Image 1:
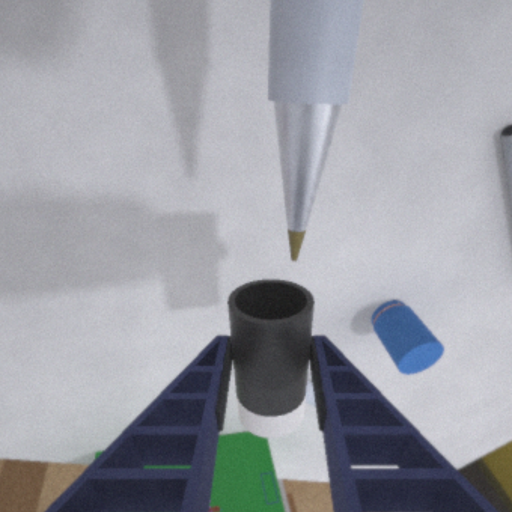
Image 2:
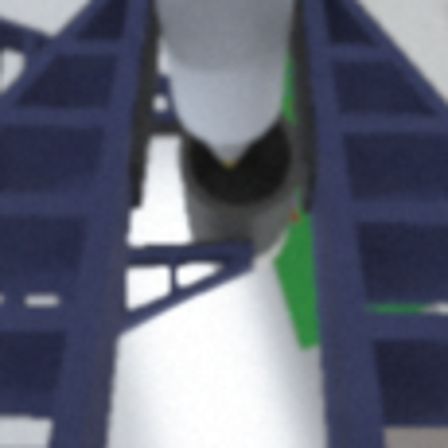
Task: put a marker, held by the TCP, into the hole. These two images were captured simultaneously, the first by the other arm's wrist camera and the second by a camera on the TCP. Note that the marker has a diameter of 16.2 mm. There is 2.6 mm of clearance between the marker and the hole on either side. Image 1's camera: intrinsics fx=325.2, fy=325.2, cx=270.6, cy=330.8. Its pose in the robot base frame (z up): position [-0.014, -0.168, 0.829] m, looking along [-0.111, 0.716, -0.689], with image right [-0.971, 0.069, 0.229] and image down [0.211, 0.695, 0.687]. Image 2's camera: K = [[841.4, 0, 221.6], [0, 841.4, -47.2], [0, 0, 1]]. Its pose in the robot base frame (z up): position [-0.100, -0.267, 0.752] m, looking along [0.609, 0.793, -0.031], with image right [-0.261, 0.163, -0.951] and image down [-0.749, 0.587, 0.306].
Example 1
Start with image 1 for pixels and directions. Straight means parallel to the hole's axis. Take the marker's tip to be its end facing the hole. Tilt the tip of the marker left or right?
Right

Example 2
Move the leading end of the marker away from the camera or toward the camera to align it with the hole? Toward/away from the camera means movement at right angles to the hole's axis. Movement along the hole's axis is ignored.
away

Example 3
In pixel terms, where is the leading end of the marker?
(294, 260)

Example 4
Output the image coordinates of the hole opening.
(271, 299)

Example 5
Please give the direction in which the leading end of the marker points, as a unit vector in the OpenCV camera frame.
[-0.04, 0.79, 0.61]

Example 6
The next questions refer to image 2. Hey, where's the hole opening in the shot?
(239, 153)

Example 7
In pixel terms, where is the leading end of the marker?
(229, 161)

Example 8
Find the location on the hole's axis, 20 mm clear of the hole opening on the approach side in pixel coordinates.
(241, 116)

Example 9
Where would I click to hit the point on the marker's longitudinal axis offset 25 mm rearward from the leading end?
(228, 114)

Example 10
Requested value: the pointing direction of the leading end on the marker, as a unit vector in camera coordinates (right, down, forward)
[0.02, 0.51, 0.86]

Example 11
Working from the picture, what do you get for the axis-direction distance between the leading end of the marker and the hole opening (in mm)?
13.7 mm

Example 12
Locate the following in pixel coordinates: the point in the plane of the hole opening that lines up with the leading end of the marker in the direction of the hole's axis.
(229, 184)

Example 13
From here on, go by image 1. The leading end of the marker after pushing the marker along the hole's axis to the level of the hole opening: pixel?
(292, 303)

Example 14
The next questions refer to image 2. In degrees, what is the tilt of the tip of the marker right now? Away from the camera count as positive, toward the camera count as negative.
+2°

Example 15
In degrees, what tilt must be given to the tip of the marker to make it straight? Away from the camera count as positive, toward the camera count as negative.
-2°
